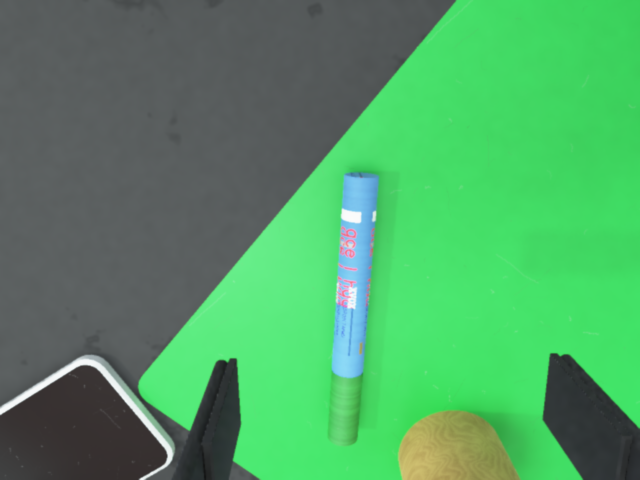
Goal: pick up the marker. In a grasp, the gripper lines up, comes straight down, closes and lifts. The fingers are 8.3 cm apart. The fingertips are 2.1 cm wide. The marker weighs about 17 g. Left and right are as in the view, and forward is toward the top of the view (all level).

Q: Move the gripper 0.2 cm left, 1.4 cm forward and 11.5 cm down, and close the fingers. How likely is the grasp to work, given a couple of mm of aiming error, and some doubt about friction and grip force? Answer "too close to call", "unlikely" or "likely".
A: too close to call

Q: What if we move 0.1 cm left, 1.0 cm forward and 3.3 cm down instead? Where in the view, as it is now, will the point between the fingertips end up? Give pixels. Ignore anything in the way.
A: (376, 306)

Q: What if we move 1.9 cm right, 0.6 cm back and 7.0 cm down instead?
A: (415, 307)

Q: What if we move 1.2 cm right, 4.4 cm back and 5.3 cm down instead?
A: (400, 416)

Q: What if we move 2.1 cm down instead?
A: (383, 352)

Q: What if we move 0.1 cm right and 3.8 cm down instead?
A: (380, 328)

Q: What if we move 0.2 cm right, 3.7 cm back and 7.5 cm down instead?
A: (369, 369)

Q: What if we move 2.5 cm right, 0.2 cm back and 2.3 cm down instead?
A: (460, 355)
